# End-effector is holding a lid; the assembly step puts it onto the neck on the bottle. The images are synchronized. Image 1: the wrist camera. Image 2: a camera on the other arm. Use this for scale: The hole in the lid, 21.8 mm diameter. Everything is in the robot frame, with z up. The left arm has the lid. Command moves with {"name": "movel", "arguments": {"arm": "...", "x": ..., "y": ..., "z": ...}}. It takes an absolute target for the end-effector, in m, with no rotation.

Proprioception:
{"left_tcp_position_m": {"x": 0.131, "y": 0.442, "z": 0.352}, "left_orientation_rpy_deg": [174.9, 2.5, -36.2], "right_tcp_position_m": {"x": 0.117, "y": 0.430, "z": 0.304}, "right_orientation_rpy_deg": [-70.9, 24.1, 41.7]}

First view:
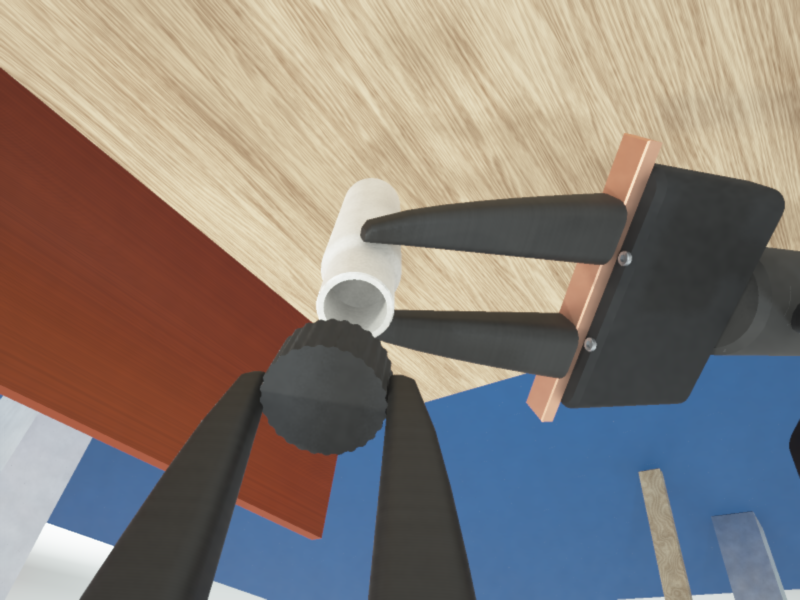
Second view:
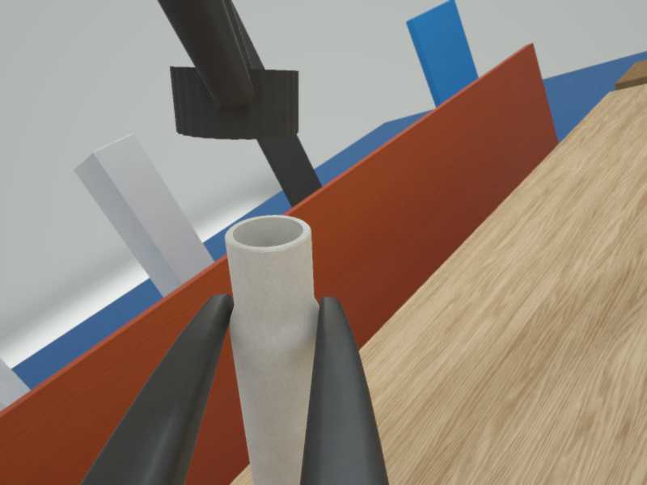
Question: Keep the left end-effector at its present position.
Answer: {"name": "movel", "arguments": {"arm": "left", "x": 0.131, "y": 0.442, "z": 0.352}}
